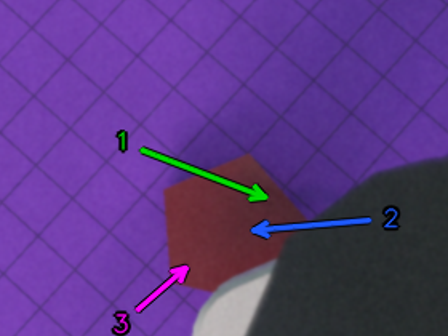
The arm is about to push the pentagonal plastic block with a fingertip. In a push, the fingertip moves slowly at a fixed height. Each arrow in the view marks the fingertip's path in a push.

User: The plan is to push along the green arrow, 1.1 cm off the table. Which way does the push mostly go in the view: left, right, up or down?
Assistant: right

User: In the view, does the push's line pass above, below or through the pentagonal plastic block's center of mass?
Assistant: Above it

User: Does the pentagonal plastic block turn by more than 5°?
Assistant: Yes.
